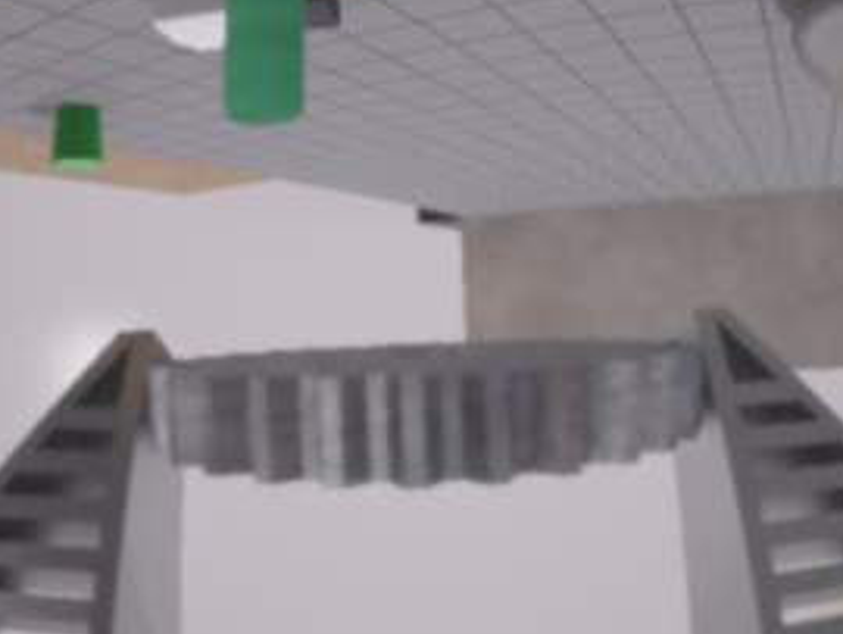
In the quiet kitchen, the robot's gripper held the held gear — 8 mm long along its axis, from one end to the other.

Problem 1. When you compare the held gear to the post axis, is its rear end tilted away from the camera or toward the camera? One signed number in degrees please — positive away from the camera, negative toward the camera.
0
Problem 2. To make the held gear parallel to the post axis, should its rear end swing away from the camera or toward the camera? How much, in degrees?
0°
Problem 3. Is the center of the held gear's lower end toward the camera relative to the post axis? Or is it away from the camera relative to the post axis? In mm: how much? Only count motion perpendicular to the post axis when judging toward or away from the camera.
Away, 12.3 mm
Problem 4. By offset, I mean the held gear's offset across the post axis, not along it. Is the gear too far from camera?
Yes
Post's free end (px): [263, 116]
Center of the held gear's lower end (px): [424, 353]
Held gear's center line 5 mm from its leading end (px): [426, 404]
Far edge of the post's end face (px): [267, 125]
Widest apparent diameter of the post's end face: 71 px
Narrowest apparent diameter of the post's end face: 17 px
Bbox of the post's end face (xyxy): [227, 107, 299, 125]
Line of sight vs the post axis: 76°
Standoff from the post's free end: 21.1 mm
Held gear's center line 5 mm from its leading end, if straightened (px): [426, 404]
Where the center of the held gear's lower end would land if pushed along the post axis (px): [416, 142]
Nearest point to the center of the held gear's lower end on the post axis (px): [269, 367]
